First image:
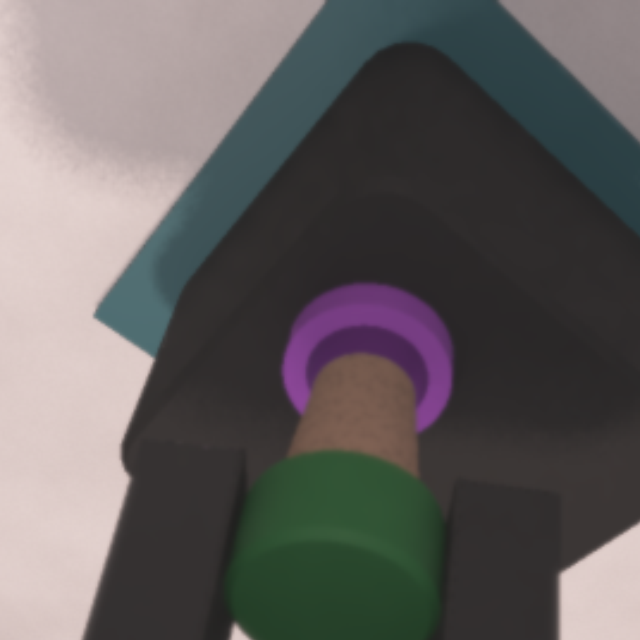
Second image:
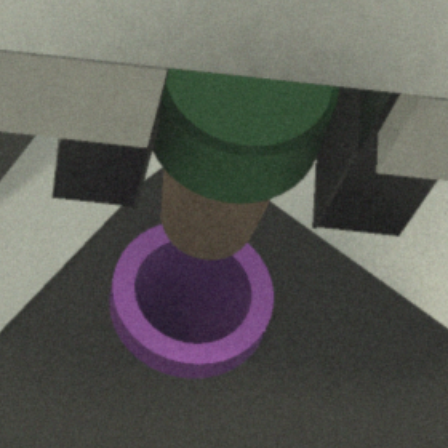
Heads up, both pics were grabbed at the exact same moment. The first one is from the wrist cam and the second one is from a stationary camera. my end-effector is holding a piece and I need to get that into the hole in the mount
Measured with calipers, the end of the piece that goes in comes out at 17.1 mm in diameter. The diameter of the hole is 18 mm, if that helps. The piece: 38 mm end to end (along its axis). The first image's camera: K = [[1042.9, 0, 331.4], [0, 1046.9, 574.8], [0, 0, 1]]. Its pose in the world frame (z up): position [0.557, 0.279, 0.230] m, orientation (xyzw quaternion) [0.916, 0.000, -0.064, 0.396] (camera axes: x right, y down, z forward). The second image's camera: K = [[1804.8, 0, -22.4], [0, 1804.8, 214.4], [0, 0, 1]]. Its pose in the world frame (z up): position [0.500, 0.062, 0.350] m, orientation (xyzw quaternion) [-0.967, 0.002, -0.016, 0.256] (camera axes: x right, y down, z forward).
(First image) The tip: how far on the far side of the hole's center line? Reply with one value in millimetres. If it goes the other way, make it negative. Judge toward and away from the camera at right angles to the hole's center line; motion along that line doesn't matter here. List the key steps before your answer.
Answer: The first image: tip at (363, 397), hole at (366, 378)
The second image: tip at (207, 219), hole at (193, 290)
Let g be the gap along the axis, d the offset away from the first image's camera, and s the offset to the right in the first image
s ≈ 0.0 mm
In the first image it looks 2.5 mm out along the axis: 0.6 g + 0.8 d = 2.5
In the second image it looks 10.8 mm out along the axis: 0.48 g - 0.87 d + 0.15 s = 10.8
Solving: g = 11.9 mm, d = -5.8 mm
Final answer: -5.8
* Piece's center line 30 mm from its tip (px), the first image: (338, 557)
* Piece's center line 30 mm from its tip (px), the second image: (238, 109)
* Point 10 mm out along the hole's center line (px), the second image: (202, 259)
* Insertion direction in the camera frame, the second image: [-0.03, 0.49, 0.87]
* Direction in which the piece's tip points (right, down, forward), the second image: [-0.03, 0.49, 0.87]
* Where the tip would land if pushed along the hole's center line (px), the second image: (196, 257)
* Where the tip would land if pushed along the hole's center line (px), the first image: (372, 344)
